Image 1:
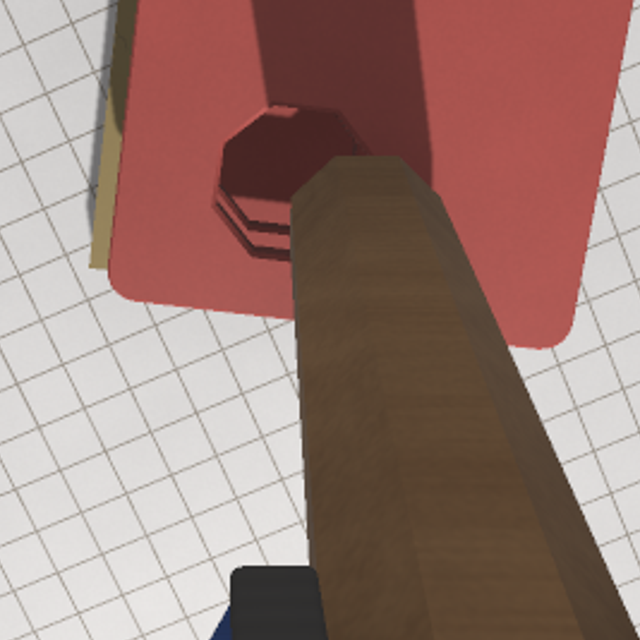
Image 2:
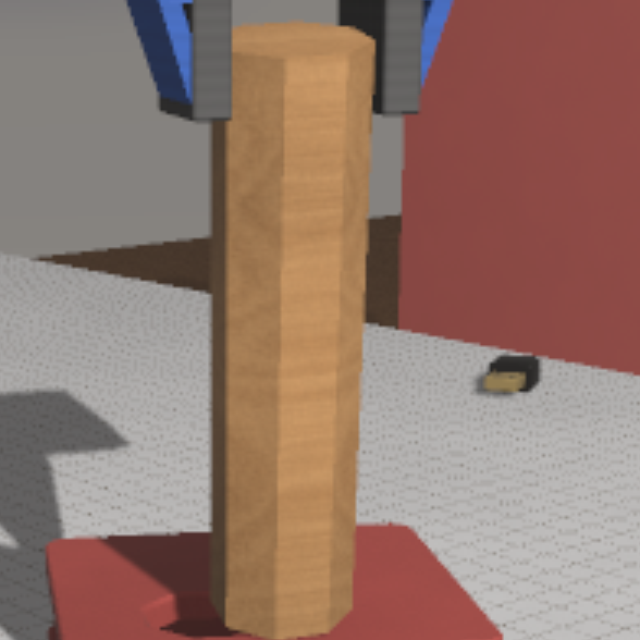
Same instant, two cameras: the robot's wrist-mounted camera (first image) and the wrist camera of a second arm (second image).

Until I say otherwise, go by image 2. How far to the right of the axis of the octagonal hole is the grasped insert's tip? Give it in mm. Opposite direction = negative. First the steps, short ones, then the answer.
Leading end at (281, 604), octagonal hole at (213, 612)
Gap along the axis ≈ 2.3 mm
Pushed straight in, it lands at (281, 617)
Its miss has a component of 67.5 px to the right
Scale that way ≈ 5.96 px/mm
Offset = 67.5 / 5.96 = 11.3 mm
Answer: 11.3

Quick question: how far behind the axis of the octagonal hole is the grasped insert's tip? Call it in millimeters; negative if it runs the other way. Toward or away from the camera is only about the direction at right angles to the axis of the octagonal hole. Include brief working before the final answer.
Image 2: leading end at (281, 604), octagonal hole at (213, 612)
Image 1: leading end at (364, 225), octagonal hole at (294, 184)
Let g be the gap along the axis, d the offset away from image 2's camera, and s the offset to the right in image 2
s ≈ 11.3 mm
In image 2 it looks 1.2 mm out along the axis: 0.94 g + 0.33 d - 0.01 s = 1.2
In image 1 it looks 9.4 mm out along the axis: 0.21 g - 0.77 d + 0.6 s = 9.4
Solving: g = 2.4 mm, d = -2.8 mm
Answer: -2.8

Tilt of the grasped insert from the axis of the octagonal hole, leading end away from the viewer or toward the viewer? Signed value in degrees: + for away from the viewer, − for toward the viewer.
11

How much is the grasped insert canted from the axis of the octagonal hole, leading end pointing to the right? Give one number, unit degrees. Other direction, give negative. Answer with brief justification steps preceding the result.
Leading end at (281, 604)
50 mm back along its center line: (286, 321)
If it were straight, that would be at (282, 305)
The difference has a component of 2.6 px to the right
At about 6.44 px/mm, that's 2.6 / 6.44 = 0.4 mm
Its rear end leans asin(0.4 / 50) = 0° that way
Answer: 0
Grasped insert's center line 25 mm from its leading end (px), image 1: (384, 308)
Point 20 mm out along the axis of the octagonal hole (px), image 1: (307, 214)
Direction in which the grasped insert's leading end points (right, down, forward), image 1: [0.03, -0.33, 0.94]
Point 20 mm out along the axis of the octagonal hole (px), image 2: (212, 498)
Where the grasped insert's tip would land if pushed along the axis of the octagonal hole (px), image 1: (362, 221)

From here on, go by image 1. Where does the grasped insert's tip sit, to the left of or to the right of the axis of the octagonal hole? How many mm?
10.1 mm right

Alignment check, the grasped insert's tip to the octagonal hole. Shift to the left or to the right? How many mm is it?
10.1 mm left
